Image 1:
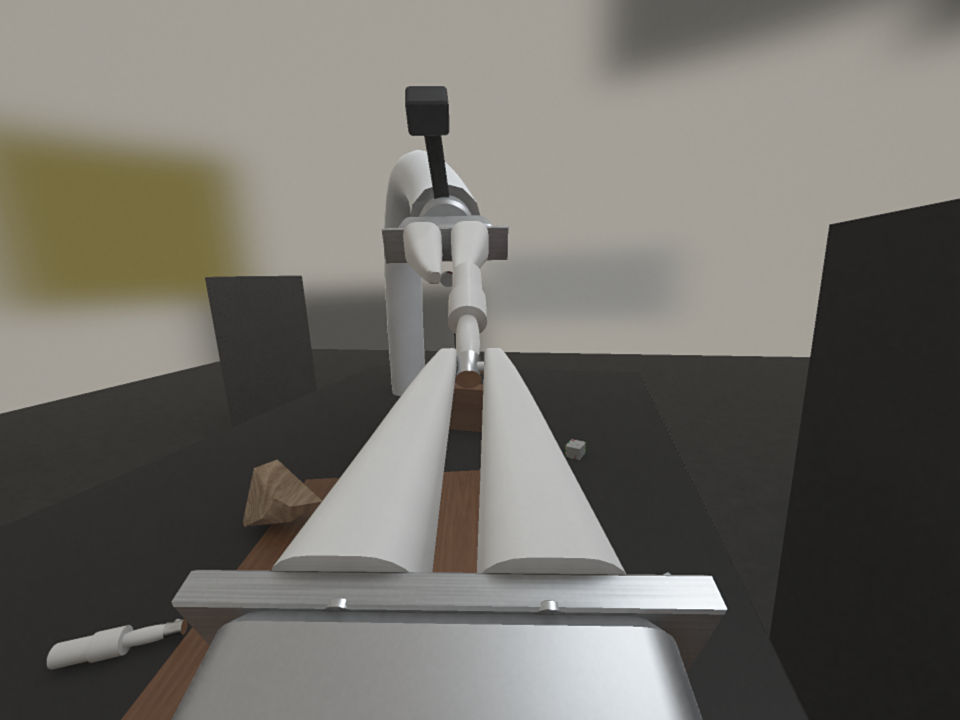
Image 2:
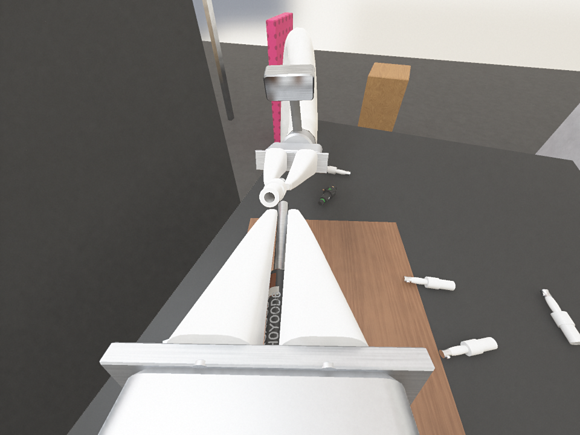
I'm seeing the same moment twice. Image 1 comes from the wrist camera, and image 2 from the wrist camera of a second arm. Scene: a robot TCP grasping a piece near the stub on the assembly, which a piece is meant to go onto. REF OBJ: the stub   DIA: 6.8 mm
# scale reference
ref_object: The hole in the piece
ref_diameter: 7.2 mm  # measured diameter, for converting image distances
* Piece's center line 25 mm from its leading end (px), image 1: x=467, y=305
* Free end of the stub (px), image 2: x=283, y=204
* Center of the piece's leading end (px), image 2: x=269, y=197
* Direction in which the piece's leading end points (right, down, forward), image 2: [-0.08, 0.28, -0.96]
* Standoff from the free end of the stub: 4 mm
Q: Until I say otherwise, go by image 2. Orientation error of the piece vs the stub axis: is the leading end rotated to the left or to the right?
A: Left
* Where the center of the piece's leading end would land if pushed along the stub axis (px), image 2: x=268, y=202
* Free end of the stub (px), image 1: x=447, y=280
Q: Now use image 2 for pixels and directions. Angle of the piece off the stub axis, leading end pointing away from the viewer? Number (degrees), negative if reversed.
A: -31
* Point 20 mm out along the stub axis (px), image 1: x=447, y=280
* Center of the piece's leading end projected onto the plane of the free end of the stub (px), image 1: x=466, y=274
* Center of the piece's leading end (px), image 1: x=466, y=274
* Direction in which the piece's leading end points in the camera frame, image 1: [-0.03, -0.69, 0.73]
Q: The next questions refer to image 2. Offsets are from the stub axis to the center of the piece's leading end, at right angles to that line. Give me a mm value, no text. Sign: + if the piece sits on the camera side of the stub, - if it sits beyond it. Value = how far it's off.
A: 1
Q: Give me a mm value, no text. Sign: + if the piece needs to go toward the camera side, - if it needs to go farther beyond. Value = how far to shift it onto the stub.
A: -1
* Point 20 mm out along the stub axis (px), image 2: x=284, y=185
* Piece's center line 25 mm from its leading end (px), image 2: x=274, y=191
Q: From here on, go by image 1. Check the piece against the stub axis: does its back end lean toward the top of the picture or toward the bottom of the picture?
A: Down
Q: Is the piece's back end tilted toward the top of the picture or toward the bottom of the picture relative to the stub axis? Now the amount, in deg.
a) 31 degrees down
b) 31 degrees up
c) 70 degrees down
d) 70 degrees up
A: a
